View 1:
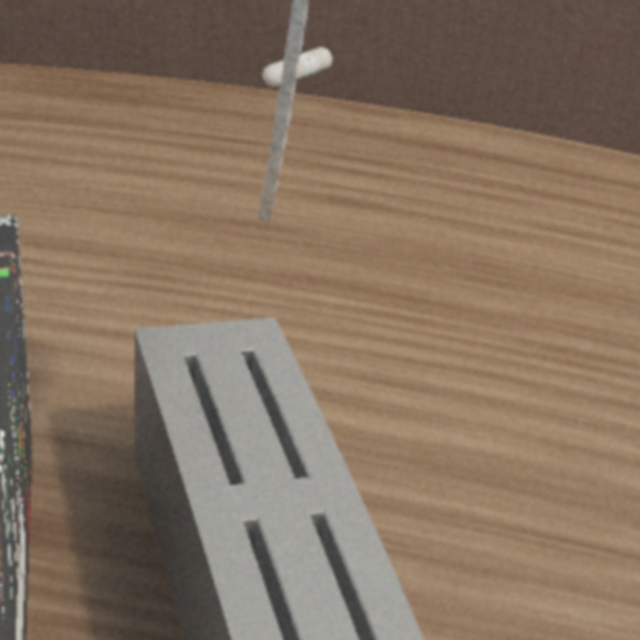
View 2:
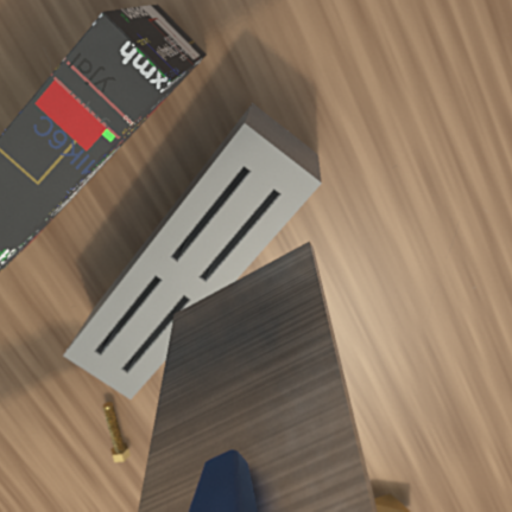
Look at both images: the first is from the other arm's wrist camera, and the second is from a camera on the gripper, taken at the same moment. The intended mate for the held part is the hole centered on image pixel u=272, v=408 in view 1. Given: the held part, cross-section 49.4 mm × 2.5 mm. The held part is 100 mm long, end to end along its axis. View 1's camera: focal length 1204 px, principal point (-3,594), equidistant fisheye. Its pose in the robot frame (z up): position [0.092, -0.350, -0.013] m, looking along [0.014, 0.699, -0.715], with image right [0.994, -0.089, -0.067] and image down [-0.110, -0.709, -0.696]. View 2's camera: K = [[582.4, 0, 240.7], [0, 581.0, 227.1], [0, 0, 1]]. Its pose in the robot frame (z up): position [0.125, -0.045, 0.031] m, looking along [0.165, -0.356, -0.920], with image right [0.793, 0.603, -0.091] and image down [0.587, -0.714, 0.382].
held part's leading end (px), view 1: (273,174)
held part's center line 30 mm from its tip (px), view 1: (294,46)
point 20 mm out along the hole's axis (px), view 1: (279,338)
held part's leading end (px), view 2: (241,281)
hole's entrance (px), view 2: (238,237)
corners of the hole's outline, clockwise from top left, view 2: (273,189), (280,194), (205,281), (199,277)
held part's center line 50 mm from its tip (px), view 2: (241,392)
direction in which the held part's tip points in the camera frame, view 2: [0.00, -0.43, 0.90]
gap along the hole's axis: 55.6 mm
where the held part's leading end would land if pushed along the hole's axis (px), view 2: (254,216)
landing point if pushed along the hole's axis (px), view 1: (258,381)
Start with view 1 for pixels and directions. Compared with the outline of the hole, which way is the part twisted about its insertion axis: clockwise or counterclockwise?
It's twisted clockwise.
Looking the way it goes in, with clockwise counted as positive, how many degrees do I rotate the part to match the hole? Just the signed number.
-21
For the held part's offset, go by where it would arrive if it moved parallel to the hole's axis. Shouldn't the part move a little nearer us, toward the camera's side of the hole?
Yes
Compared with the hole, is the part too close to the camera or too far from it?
Too far
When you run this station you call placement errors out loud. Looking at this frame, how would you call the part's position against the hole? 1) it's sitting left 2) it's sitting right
1
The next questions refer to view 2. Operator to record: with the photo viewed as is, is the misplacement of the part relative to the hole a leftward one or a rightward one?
Rightward
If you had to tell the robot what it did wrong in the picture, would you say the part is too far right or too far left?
I'd say it's too far right.
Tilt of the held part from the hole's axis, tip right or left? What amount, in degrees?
left, 6 degrees
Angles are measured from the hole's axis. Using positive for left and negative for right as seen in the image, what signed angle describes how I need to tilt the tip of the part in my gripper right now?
-6°
